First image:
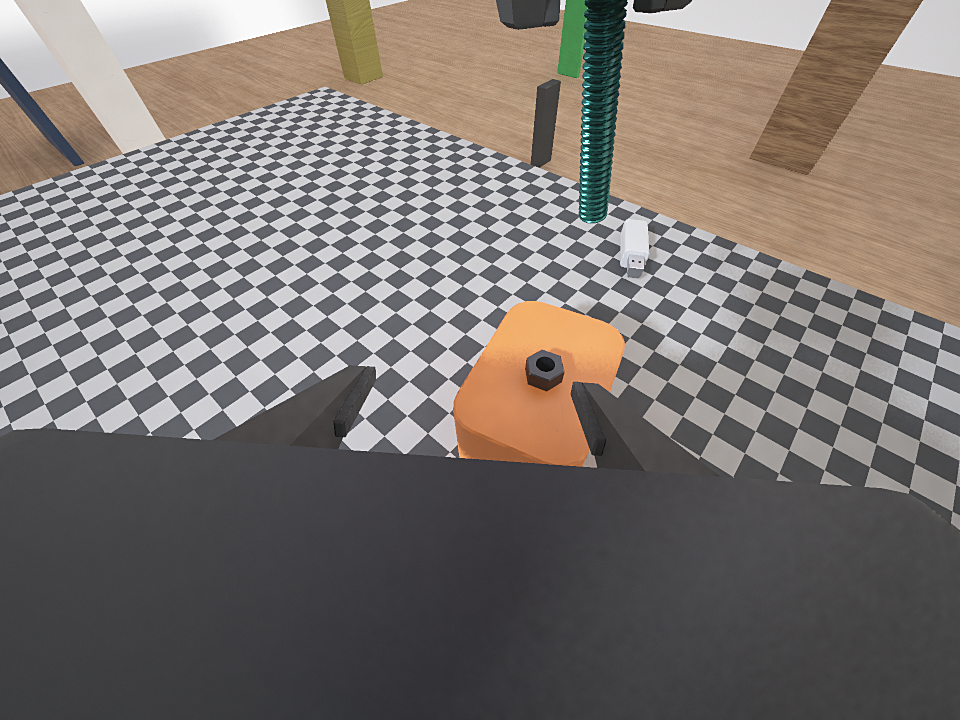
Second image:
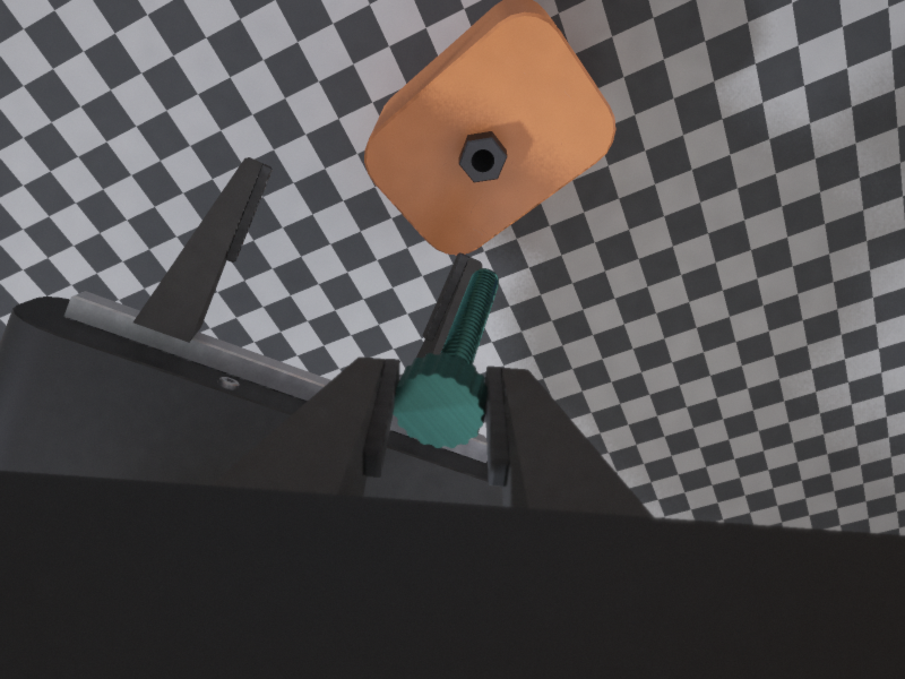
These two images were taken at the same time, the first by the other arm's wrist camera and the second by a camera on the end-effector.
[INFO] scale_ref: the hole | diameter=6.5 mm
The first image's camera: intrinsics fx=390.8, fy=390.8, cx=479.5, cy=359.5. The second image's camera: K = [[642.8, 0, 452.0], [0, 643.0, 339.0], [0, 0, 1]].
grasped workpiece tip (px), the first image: [592, 215]
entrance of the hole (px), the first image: [545, 364]
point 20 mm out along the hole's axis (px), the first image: [553, 323]
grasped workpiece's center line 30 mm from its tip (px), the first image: [603, 43]
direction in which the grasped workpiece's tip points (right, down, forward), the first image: [0.18, 0.55, 0.81]
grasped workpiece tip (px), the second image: [485, 280]
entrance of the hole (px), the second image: [482, 160]
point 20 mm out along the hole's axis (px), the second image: [483, 186]
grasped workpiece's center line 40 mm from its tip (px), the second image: [442, 397]
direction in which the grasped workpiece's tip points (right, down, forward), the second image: [0.21, -0.53, 0.82]
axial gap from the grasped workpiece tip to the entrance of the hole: 5.90 cm
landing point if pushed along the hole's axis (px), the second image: [482, 181]
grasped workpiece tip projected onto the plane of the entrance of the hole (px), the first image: [554, 377]

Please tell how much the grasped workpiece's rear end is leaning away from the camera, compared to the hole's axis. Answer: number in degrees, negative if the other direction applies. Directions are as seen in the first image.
-6.4

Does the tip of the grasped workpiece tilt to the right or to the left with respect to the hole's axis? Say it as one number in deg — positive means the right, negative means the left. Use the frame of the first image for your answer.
8.3

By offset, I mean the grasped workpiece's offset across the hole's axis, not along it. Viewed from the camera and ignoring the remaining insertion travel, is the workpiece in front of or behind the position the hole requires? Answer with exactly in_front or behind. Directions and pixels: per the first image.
in_front

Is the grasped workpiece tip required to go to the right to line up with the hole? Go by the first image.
no

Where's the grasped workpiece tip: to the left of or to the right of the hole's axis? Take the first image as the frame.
right
